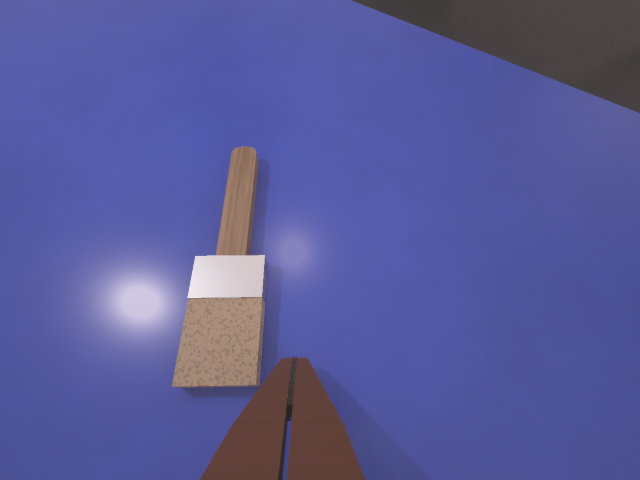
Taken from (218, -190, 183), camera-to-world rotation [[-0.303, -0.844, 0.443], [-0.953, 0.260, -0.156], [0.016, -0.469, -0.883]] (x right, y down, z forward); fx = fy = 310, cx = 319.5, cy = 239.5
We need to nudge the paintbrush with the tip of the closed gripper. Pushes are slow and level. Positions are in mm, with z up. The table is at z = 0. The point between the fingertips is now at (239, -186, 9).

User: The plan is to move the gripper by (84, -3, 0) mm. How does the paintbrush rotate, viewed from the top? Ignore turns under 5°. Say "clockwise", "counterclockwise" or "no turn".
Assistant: no turn

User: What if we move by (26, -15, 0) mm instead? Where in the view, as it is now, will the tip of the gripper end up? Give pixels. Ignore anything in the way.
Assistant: (308, 308)

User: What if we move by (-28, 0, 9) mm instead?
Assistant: (310, 424)

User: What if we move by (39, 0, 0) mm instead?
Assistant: (276, 295)
